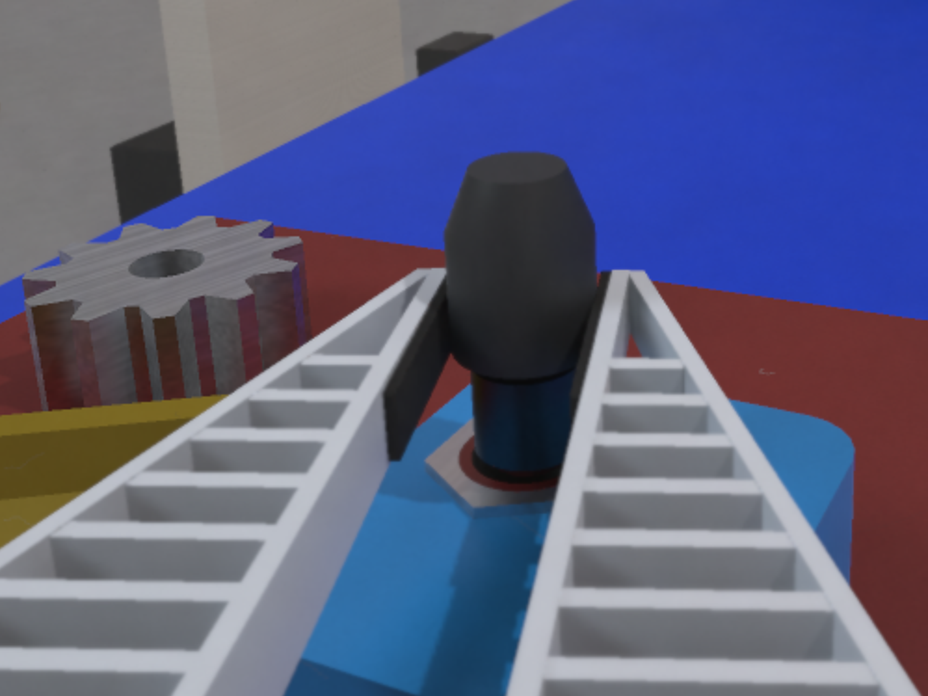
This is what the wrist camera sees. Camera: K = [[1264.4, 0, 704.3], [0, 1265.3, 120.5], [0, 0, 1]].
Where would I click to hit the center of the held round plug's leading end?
(530, 455)
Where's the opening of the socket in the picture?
(528, 452)
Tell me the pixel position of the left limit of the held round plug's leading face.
(492, 458)
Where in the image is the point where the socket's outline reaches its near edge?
(529, 484)
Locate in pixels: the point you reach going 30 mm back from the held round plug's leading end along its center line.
(519, 207)
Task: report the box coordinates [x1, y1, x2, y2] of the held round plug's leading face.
[492, 435, 568, 476]
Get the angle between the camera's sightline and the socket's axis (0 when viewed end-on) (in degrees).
59 degrees
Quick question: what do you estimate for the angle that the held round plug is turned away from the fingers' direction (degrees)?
90 degrees
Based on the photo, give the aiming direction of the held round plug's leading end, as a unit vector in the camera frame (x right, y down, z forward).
[0.00, 0.96, 0.29]
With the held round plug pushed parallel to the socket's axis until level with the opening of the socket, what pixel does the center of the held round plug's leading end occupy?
(531, 468)
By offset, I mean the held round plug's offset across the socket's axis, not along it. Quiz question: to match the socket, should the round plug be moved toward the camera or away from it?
Away from it
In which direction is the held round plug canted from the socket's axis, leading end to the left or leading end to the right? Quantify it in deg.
0 degrees
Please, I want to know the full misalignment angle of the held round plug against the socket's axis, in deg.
0 degrees
